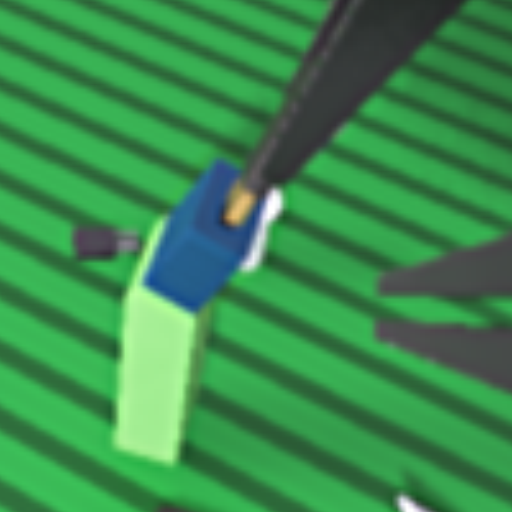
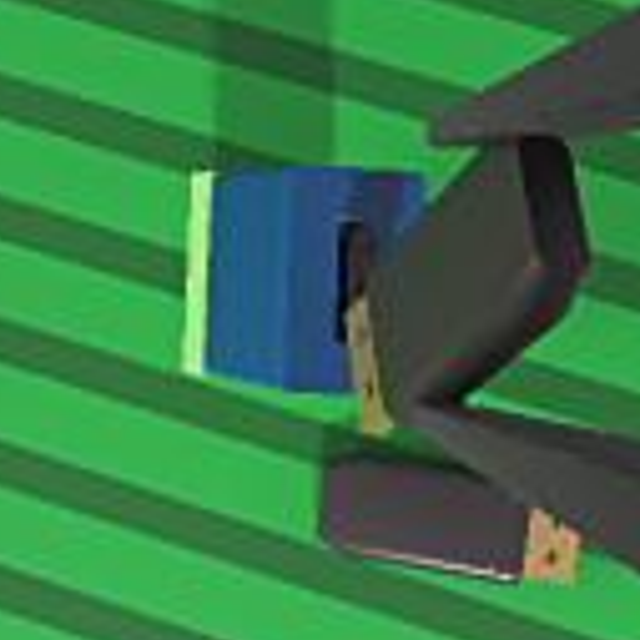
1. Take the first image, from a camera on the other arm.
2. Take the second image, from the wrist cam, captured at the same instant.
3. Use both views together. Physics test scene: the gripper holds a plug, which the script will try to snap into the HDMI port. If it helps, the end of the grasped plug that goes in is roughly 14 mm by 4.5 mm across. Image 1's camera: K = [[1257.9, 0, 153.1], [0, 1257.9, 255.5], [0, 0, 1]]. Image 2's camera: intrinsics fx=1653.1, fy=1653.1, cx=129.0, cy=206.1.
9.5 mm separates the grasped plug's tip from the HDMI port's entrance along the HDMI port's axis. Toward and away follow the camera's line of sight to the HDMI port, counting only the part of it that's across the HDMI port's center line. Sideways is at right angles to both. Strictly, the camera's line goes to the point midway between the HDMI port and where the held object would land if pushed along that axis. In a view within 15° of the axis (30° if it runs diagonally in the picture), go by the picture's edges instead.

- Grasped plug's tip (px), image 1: [234, 212]
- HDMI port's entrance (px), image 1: [232, 207]
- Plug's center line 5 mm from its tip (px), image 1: [245, 196]
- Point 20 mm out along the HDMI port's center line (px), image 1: [272, 163]
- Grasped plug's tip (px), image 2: [371, 375]
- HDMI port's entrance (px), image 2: [356, 281]
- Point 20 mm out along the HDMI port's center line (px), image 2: [432, 285]
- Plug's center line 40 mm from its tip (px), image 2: [529, 223]
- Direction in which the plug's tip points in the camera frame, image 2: [-0.23, 0.43, 0.87]
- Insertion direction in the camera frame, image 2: [-0.27, 0.02, 0.96]
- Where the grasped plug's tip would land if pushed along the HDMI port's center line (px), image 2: [337, 368]
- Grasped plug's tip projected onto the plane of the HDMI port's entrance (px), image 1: [216, 232]

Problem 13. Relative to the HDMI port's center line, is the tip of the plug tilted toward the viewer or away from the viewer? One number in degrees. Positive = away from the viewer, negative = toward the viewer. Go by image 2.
4

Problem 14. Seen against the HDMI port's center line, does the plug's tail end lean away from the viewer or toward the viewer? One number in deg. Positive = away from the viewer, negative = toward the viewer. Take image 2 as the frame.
-4

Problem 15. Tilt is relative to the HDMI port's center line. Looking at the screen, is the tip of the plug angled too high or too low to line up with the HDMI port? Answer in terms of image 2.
Too low

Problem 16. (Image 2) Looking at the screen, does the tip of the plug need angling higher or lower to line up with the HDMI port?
Higher

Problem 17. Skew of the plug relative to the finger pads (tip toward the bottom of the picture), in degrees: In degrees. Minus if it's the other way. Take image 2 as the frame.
24
